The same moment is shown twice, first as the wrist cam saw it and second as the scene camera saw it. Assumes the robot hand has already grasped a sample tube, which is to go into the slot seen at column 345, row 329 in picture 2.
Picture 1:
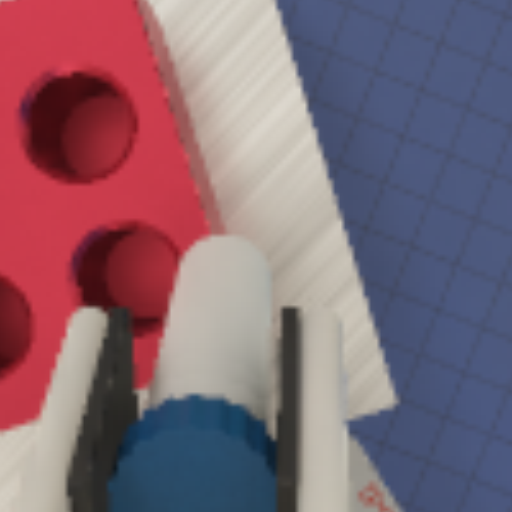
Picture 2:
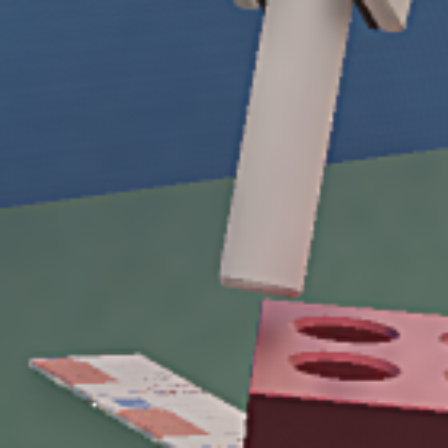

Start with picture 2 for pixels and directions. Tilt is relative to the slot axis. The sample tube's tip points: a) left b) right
a
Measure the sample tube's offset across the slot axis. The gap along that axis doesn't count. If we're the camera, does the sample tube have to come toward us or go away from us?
toward us
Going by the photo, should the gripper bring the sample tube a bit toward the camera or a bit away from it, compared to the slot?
A bit toward the camera, 4.1 mm.
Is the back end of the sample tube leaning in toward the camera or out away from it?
away
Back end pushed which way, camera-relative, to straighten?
Toward the camera.
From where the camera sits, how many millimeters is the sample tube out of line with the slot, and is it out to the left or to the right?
14.8 mm, to the left
